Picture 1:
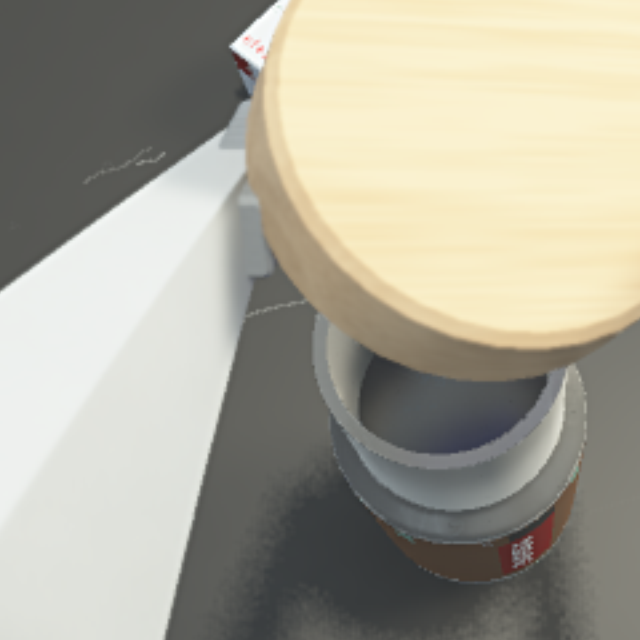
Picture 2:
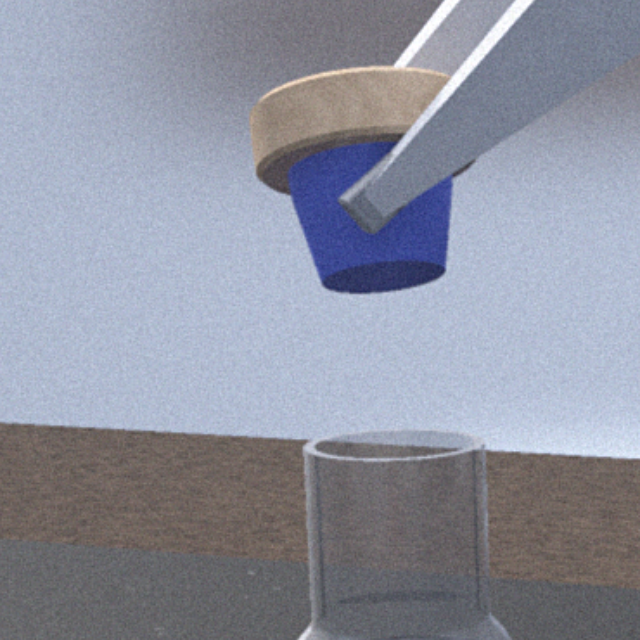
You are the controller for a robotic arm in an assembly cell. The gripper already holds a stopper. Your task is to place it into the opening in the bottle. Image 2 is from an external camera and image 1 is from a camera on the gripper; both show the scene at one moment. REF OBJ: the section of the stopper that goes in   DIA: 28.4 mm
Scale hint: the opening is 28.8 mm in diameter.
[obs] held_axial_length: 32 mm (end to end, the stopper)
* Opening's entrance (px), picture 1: (440, 342)
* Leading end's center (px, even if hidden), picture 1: (406, 246)
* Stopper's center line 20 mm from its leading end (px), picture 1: (465, 167)
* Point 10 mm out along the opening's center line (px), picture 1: (434, 318)
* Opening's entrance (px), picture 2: (395, 443)
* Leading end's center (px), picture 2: (384, 277)
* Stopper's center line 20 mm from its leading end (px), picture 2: (369, 168)
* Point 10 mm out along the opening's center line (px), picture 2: (392, 389)
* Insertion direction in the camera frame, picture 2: [0.01, 0.98, 0.20]
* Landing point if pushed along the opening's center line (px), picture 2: (390, 445)
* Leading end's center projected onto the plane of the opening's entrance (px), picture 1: (429, 334)
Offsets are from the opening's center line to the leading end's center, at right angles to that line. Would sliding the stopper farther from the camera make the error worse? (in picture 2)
No
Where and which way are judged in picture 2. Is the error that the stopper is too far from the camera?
No
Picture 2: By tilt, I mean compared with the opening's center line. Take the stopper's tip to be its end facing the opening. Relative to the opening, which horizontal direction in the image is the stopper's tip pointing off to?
Right
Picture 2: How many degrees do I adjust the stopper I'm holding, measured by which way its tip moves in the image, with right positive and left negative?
-5°
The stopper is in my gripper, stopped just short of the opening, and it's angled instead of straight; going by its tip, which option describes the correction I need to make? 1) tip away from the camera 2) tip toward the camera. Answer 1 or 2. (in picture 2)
1
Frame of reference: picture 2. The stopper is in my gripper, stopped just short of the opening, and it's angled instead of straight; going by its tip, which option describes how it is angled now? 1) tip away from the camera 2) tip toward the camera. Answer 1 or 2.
2
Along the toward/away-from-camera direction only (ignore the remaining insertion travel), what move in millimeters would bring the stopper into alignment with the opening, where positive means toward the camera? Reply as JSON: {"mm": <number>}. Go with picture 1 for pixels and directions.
{"mm": 1.4}
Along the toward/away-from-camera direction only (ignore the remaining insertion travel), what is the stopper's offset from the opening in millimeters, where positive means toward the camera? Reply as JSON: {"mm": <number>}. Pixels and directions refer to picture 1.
{"mm": -1.4}
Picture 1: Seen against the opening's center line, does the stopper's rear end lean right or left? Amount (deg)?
20° right
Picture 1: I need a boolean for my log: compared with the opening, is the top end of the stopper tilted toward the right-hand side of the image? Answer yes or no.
yes
